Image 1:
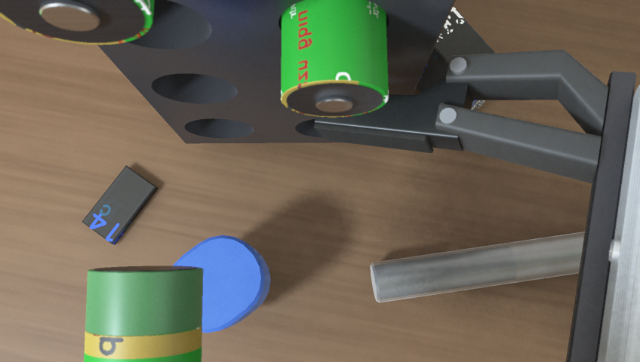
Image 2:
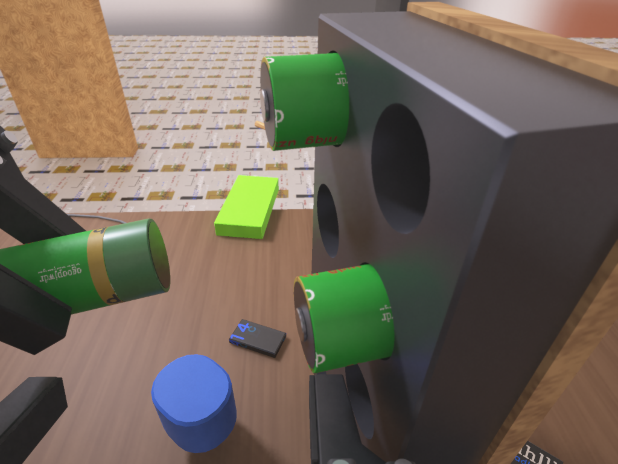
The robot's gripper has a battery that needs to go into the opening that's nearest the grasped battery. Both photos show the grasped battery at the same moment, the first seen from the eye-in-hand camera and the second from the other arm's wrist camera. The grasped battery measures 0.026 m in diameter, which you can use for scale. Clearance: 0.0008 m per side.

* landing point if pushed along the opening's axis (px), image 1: (160, 33)
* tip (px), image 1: (147, 268)
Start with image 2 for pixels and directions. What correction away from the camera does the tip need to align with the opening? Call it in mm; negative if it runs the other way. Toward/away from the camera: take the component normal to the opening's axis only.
-2.8
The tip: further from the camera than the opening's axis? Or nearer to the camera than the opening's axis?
further
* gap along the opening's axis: 59.7 mm
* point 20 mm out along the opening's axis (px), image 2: (273, 228)
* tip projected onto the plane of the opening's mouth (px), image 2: (326, 230)
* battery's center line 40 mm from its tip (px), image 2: (35, 282)
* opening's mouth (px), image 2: (327, 220)
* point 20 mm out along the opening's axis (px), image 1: (151, 101)
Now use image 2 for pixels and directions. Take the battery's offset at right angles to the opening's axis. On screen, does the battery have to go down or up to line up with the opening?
Up
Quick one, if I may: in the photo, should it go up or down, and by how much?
Up, 3.4 mm
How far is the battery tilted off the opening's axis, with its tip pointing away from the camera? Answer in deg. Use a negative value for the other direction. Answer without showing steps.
-3.4
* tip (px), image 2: (160, 254)
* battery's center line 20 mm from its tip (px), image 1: (144, 354)
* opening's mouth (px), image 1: (155, 25)
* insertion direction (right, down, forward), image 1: [-0.01, -0.98, 0.20]
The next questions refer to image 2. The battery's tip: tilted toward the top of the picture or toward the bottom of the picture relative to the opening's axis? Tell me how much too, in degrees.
up, 4.2 deg
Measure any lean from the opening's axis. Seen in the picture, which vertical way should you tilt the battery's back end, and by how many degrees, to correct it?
Up, 4.2°
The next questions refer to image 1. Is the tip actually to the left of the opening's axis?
no
